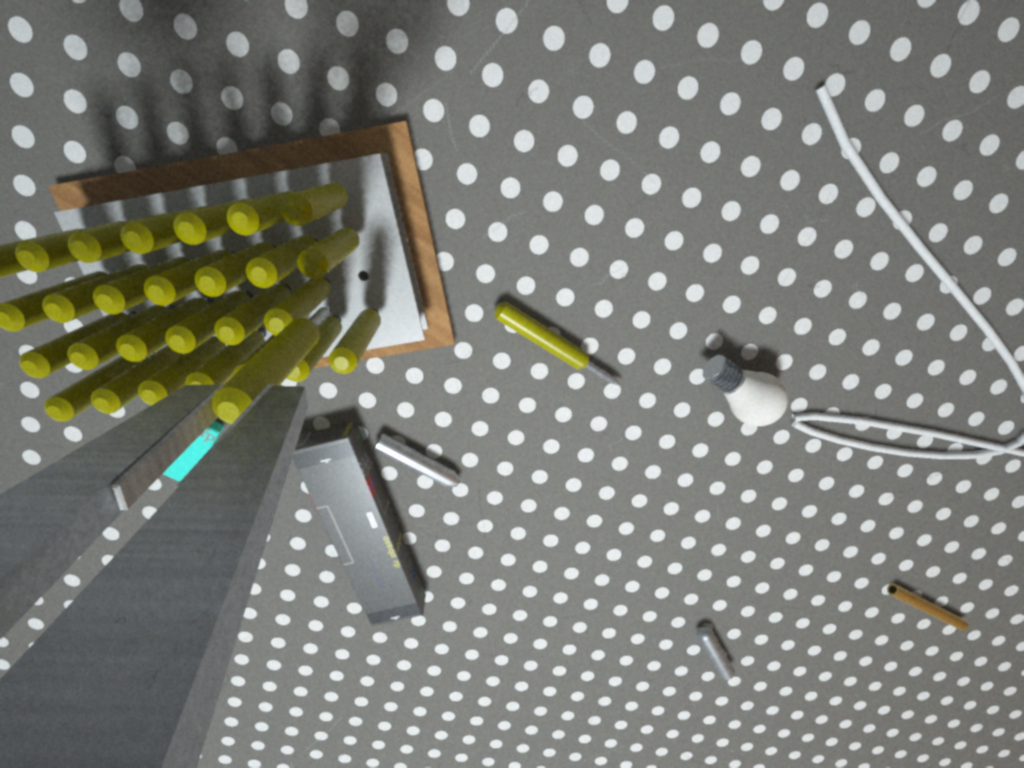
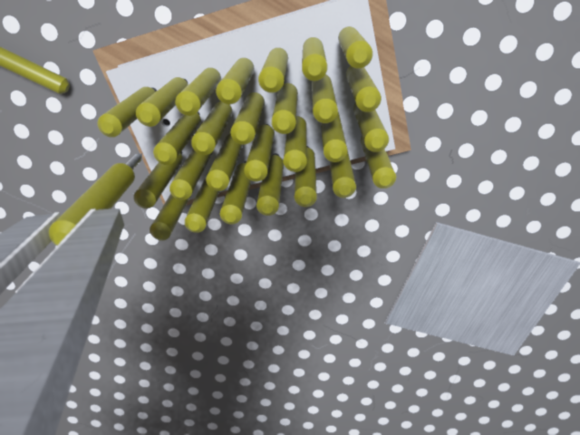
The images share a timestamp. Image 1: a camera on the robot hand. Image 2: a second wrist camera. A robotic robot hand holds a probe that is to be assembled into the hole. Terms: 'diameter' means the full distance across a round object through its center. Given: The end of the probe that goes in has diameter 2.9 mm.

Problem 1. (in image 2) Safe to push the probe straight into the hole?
Not yet. Tilt the probe's tail end 2.1° left and 2.4° down in the image, pivoting on its leading end. Shift the probe 2.2 mm left and 0.6 mm down in the image. Then slide it straight in.
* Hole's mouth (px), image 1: (363, 275)
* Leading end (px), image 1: (328, 307)
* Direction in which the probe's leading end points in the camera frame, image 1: [0.00, -0.43, 0.90]
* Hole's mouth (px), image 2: (166, 122)
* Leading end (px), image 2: (141, 153)
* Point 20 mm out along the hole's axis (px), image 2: (152, 137)
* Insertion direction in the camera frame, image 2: [0.03, -0.47, 0.88]
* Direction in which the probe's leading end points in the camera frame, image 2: [0.00, -0.43, 0.90]
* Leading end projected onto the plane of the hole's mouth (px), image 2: (170, 121)
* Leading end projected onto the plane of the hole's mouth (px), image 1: (357, 276)
